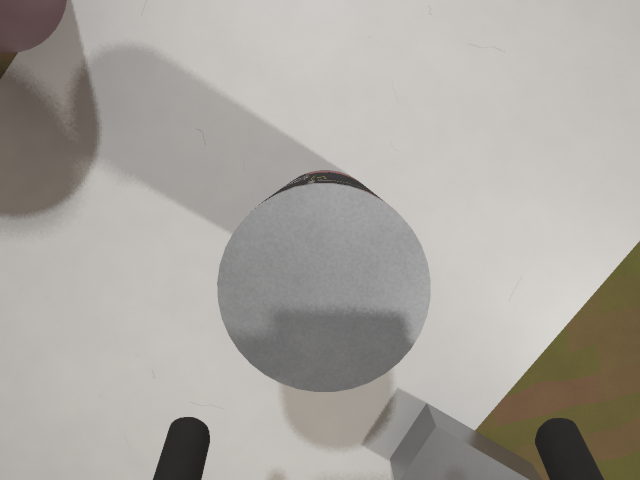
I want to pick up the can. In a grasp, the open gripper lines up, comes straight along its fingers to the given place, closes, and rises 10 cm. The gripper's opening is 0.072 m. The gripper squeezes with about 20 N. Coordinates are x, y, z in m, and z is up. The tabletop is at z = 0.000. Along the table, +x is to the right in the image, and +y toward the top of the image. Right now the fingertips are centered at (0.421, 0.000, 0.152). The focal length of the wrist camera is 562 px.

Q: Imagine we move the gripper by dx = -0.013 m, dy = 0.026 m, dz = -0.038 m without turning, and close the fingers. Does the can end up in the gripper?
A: Yes

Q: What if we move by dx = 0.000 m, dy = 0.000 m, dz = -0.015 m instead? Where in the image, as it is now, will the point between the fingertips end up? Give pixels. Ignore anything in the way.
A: (367, 401)

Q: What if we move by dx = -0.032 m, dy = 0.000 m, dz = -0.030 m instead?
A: (246, 377)
